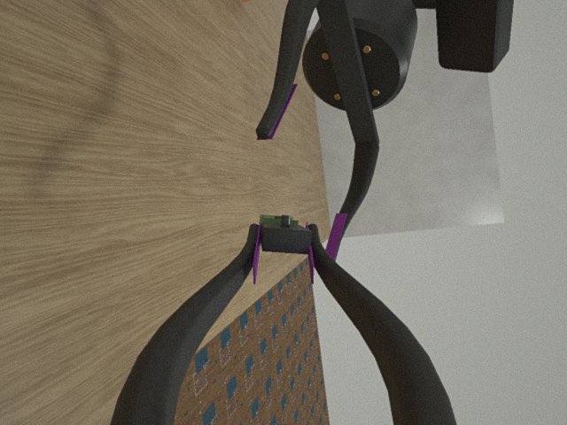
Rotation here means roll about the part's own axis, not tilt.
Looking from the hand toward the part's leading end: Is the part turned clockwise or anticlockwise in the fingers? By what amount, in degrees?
5° clockwise
